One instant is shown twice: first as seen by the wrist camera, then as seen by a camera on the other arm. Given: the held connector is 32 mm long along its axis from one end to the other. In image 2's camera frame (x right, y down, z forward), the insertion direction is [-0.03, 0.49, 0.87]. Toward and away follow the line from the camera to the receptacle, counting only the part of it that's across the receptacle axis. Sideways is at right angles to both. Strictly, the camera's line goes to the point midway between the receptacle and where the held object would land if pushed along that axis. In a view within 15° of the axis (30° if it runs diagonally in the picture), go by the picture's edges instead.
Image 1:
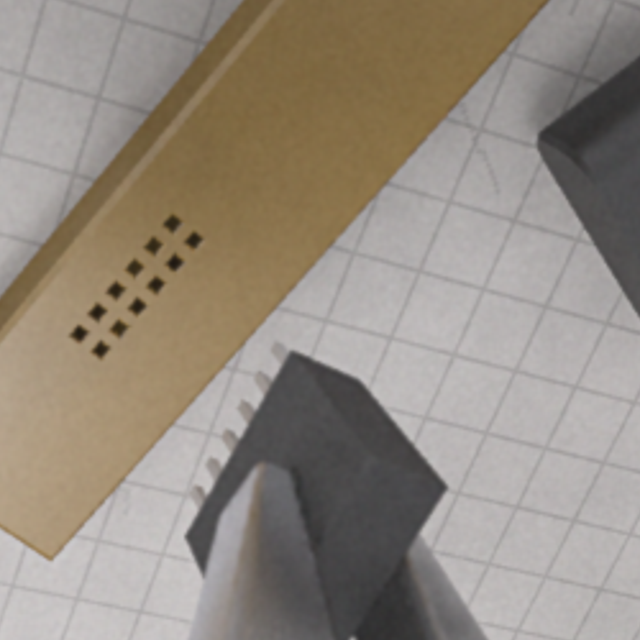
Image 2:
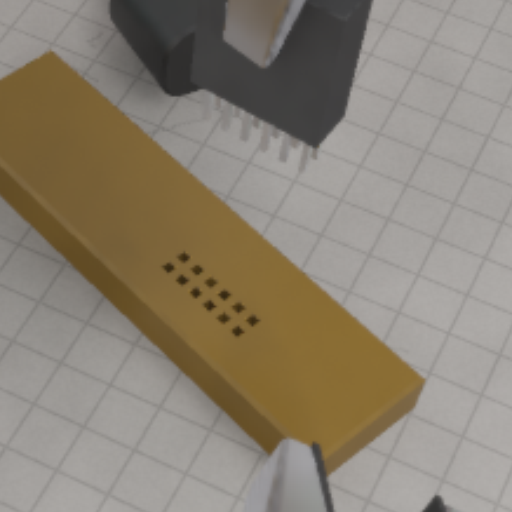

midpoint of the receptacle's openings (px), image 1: [136, 288]
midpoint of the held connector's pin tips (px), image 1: [250, 425]
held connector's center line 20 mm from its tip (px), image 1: [305, 515]
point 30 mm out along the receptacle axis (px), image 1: [190, 384]
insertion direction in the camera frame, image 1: [-0.14, -0.45, 0.88]
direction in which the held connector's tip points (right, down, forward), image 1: [-0.14, -0.45, 0.88]
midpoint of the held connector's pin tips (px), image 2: [260, 137]
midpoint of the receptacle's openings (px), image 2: [210, 293]
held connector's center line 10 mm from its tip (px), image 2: [268, 88]
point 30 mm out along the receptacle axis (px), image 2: [227, 173]
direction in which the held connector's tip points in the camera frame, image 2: [-0.03, 0.49, 0.87]
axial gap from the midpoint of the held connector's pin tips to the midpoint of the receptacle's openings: 33 mm
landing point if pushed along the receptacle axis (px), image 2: [237, 269]
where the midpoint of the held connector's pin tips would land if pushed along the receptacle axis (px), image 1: [182, 316]
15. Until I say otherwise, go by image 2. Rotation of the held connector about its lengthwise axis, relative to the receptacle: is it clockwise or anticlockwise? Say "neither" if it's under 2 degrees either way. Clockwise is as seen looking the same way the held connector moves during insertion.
anticlockwise
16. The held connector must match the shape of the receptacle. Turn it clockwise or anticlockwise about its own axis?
clockwise
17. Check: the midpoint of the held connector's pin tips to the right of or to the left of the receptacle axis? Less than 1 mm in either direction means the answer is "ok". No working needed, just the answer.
right
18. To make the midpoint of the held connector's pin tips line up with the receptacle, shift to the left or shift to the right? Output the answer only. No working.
left
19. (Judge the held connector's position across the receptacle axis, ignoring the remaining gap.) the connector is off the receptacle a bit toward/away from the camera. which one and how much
away, 6 mm
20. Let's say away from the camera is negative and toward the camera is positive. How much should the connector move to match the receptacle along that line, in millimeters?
+6 mm
